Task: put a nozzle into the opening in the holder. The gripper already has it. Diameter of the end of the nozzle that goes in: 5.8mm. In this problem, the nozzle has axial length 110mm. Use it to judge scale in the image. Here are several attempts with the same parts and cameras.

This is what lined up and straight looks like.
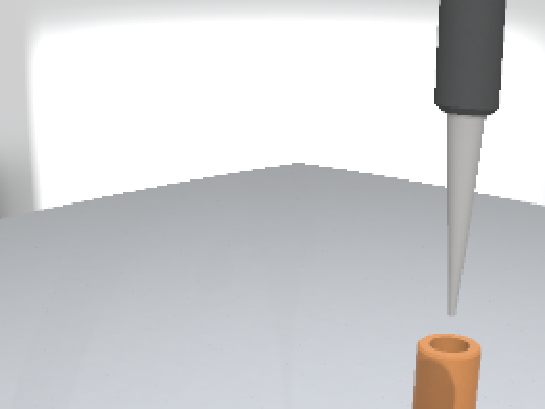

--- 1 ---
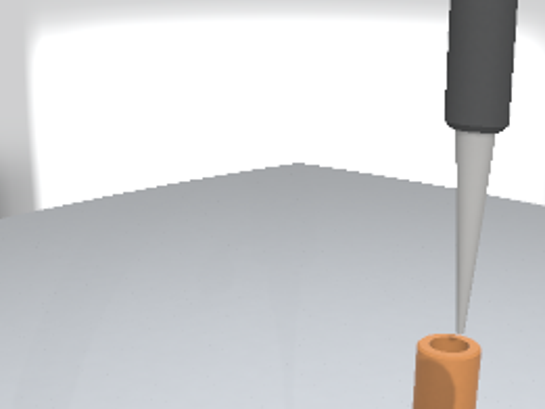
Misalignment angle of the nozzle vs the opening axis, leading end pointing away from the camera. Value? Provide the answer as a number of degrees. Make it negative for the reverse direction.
0
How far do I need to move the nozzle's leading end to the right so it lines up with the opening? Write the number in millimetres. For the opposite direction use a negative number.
-1.5
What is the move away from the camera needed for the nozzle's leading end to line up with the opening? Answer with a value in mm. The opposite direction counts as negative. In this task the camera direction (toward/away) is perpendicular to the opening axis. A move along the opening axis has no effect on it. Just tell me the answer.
1.3
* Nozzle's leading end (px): (460, 332)
